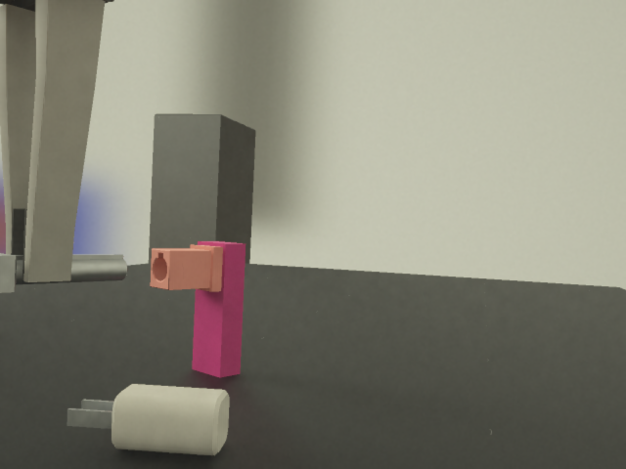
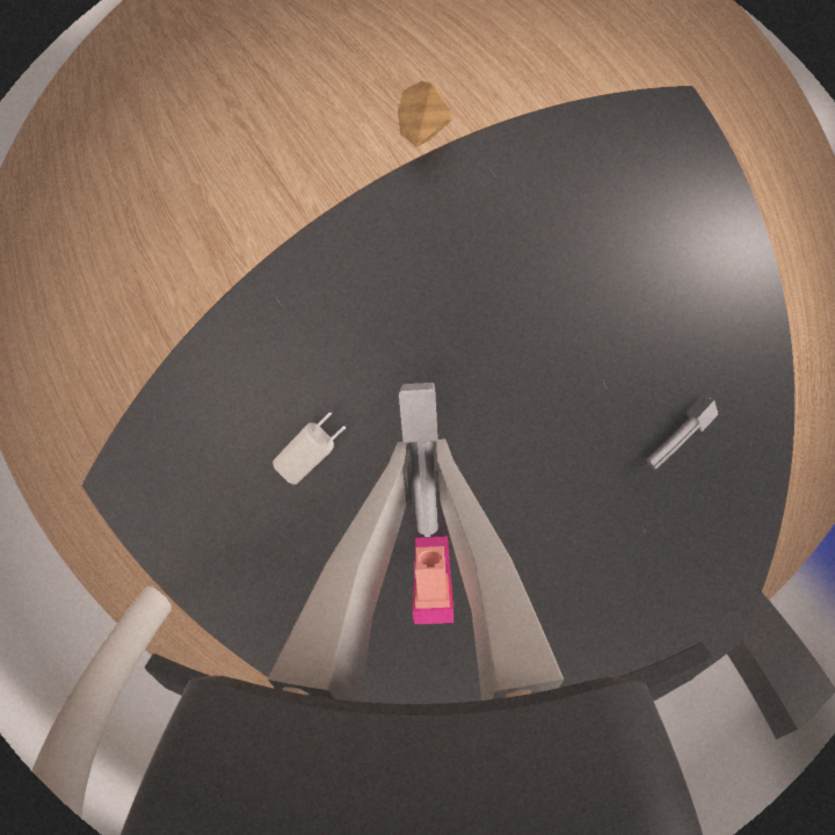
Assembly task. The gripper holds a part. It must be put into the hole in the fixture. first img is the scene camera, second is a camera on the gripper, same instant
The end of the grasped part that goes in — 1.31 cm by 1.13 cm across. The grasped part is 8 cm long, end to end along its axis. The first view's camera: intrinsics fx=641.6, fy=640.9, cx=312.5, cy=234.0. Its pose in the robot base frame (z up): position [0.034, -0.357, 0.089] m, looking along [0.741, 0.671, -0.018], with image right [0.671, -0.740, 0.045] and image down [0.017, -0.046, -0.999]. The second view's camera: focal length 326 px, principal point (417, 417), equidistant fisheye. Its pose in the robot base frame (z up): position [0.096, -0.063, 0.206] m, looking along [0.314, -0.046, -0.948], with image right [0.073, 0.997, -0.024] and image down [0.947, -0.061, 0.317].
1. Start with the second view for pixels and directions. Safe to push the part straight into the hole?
Yes. It's lined up and straight, so push it straight in.

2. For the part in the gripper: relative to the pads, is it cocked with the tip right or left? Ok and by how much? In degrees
0°

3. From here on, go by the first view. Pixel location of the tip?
(122, 269)

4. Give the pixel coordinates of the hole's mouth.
(159, 269)

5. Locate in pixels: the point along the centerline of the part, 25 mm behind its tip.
(75, 270)

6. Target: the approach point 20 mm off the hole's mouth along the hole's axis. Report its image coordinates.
(126, 269)

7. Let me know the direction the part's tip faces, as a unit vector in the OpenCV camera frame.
[0.67, 0.02, 0.74]

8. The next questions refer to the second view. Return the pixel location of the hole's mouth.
(430, 557)

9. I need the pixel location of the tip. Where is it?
(427, 529)

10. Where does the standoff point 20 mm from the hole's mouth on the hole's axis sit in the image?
(428, 532)

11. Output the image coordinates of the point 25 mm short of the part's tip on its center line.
(424, 491)

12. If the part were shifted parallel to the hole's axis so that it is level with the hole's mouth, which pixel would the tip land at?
(429, 558)

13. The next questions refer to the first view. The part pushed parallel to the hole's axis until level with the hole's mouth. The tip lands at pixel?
(159, 268)

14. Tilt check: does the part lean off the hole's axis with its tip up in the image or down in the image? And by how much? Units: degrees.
0°
